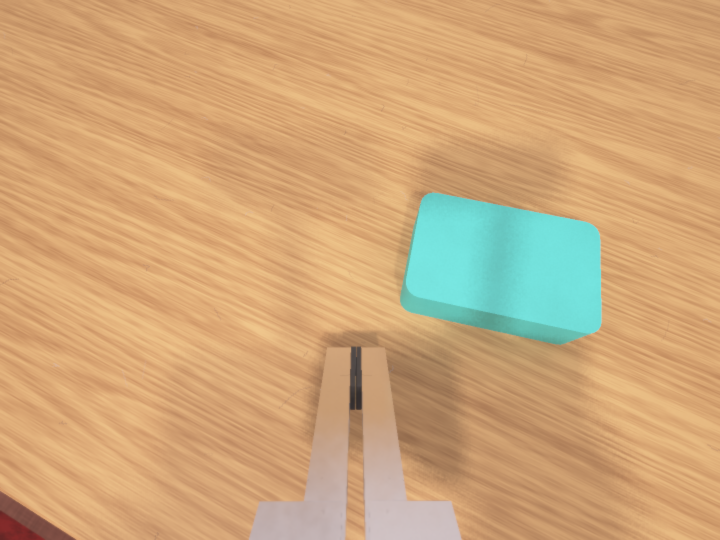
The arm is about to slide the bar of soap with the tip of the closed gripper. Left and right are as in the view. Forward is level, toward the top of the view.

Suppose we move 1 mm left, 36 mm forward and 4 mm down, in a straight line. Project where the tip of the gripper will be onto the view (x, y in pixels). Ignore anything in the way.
(354, 287)

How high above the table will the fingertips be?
12 mm

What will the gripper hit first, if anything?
Nothing
